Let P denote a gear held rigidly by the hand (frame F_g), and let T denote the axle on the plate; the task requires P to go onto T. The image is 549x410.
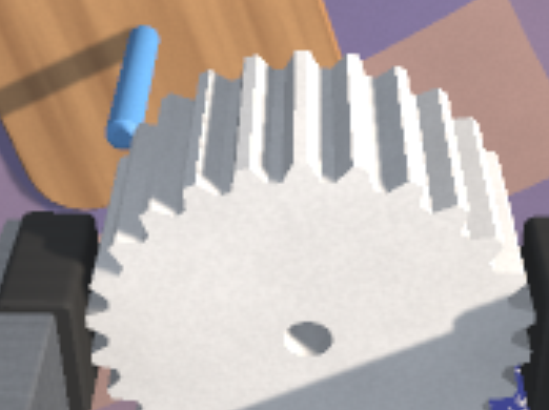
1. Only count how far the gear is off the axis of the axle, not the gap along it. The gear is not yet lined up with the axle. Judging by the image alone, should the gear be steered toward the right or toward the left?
Toward the left

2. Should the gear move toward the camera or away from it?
away

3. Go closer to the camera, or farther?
Farther.

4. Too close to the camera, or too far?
Too close.

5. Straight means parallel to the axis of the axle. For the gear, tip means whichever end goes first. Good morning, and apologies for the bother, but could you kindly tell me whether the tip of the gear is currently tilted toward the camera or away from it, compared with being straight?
Toward
